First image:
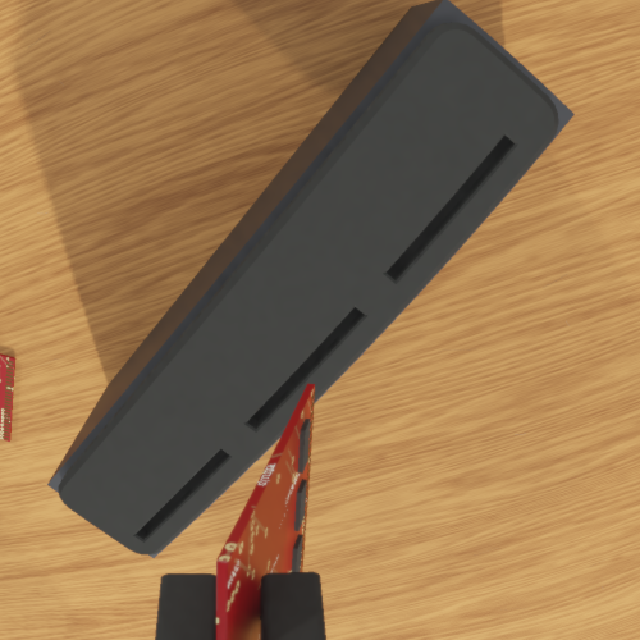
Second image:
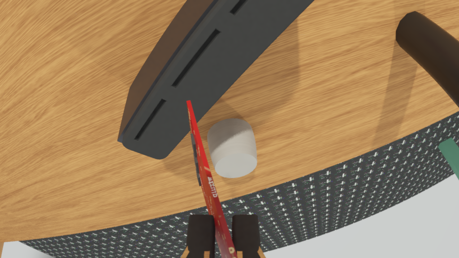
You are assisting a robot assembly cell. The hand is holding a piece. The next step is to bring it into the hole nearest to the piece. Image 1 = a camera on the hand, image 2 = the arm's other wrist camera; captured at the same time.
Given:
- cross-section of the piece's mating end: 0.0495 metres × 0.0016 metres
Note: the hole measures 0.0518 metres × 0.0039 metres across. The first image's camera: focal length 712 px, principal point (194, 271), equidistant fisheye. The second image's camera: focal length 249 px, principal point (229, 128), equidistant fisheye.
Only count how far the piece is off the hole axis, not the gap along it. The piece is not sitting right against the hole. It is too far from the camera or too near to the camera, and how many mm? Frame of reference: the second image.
Too far from the camera, by 4.3 mm.
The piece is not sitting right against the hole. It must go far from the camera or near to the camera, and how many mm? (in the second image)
Near to the camera, by 4.3 mm.
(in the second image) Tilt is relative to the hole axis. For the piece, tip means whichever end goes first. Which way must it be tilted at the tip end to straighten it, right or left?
right
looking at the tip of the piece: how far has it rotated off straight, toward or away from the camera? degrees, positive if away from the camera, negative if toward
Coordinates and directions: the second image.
-5°
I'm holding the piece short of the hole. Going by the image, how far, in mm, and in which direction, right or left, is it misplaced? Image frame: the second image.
3.0 mm, left
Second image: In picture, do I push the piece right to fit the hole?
Yes
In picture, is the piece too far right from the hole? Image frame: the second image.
No
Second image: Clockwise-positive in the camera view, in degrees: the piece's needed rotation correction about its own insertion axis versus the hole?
38°
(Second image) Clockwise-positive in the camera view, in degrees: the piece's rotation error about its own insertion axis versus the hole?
-38°
